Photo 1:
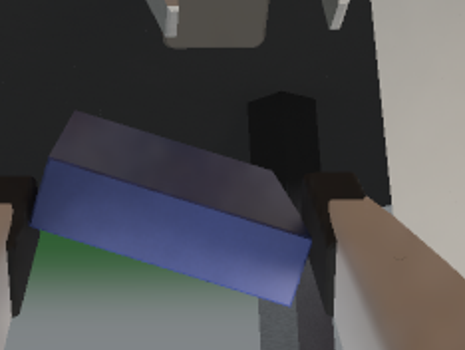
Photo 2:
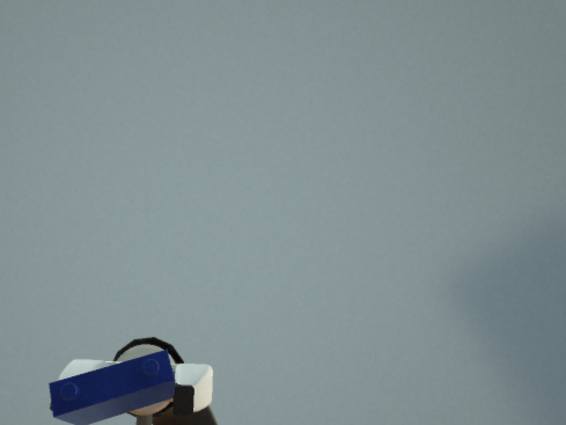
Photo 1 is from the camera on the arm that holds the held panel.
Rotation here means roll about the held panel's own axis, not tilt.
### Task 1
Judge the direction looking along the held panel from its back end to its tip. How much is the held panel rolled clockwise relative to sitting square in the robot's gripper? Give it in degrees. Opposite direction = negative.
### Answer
18
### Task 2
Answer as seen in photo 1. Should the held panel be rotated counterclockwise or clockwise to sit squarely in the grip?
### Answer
counterclockwise
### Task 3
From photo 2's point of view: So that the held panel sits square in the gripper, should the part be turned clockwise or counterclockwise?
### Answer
clockwise
